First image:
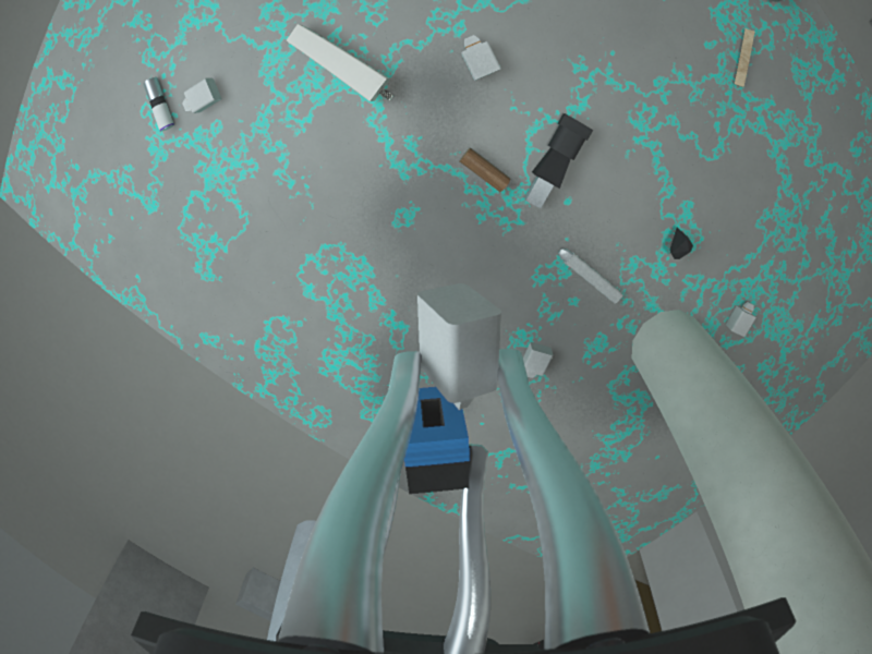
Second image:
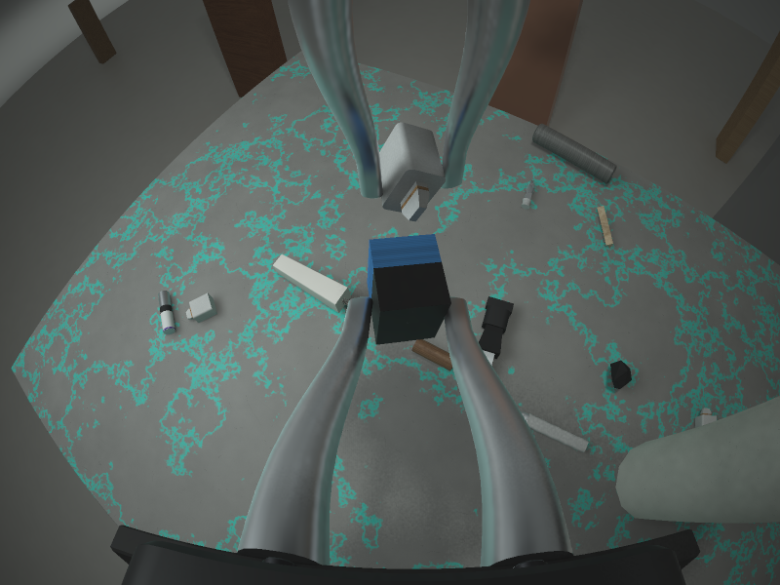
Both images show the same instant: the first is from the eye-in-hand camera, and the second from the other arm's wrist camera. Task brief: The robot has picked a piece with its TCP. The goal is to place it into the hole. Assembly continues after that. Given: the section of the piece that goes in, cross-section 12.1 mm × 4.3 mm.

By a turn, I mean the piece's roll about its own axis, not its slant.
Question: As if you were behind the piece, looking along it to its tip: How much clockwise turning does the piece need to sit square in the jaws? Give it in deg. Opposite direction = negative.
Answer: 27
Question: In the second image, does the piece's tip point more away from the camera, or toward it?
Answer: Toward
